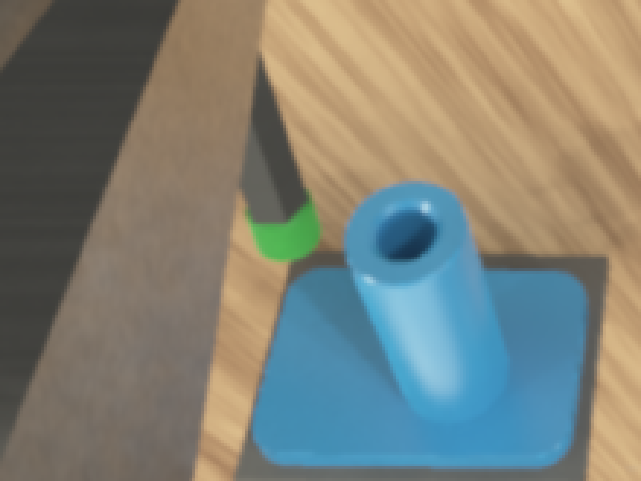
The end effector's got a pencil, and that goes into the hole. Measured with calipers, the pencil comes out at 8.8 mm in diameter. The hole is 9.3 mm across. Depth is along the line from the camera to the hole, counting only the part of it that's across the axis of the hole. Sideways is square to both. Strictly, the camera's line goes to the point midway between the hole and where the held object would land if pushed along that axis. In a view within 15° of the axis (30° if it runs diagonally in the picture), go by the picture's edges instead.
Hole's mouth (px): (405, 231)
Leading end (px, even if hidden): (290, 240)
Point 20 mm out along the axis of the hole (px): (379, 159)
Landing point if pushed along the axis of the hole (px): (314, 292)
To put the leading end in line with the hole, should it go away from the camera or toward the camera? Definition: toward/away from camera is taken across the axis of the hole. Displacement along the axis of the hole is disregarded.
Away
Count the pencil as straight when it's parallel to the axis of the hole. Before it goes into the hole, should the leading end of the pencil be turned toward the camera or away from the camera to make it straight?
away
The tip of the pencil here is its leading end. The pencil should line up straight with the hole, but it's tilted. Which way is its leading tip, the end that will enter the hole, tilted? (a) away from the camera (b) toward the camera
b
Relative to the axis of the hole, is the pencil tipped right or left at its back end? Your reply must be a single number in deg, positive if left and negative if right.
-3
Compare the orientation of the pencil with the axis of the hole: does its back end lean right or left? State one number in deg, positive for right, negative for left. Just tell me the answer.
3
